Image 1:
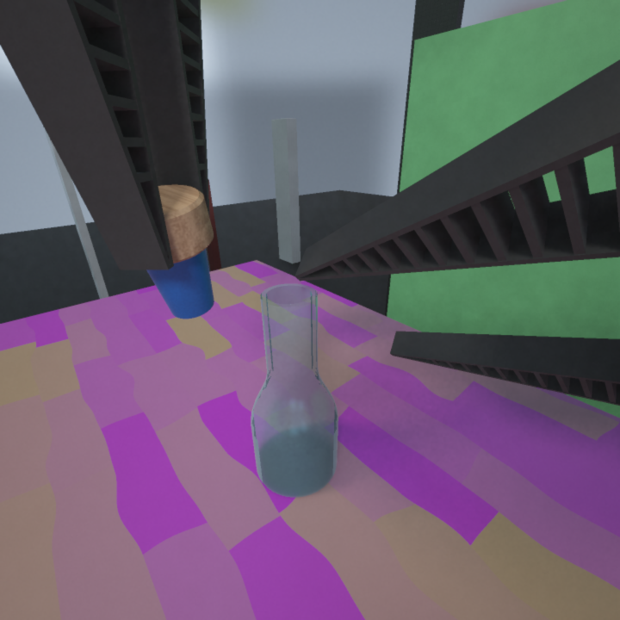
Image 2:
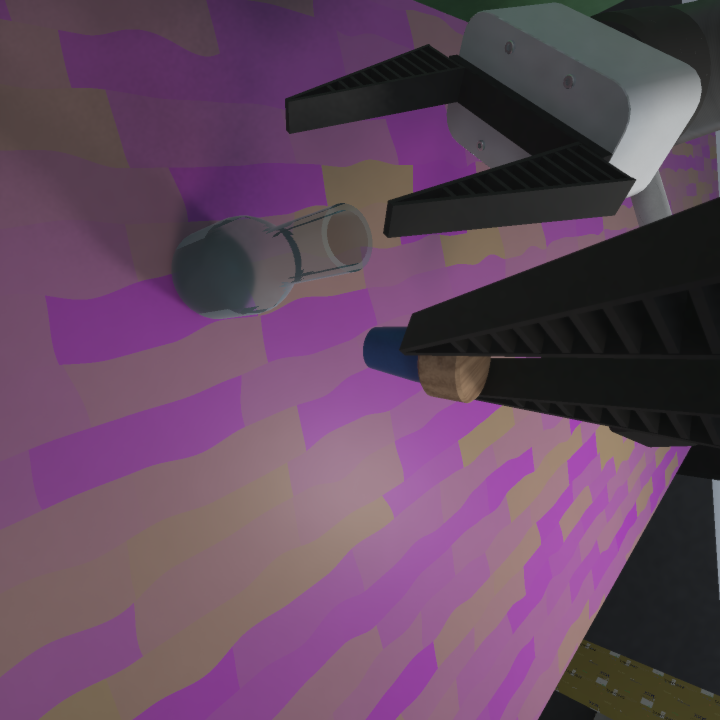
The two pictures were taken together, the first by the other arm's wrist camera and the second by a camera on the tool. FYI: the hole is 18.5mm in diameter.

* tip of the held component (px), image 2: [375, 347]
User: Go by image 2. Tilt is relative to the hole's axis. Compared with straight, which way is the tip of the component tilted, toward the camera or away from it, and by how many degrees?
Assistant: Toward the camera, 9°
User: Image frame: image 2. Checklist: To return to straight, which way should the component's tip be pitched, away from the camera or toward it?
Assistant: The tip should be pitched 9° away from the camera.
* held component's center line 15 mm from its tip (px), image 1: [179, 267]
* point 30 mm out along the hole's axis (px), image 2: [417, 218]
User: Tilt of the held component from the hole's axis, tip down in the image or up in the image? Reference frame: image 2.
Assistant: up
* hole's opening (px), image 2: [348, 237]
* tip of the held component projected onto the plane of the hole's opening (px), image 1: [195, 320]
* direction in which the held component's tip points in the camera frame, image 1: [0.05, 0.77, 0.64]
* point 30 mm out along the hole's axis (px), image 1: [285, 218]
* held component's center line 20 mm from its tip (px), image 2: [427, 355]
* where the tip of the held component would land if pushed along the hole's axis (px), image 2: [362, 348]
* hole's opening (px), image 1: [289, 294]
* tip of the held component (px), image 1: [192, 305]
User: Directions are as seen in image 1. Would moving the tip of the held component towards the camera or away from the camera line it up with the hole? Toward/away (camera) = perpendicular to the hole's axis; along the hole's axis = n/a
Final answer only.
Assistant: away
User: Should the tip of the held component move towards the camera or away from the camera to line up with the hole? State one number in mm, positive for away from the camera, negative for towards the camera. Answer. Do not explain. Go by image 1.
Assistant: 14.2
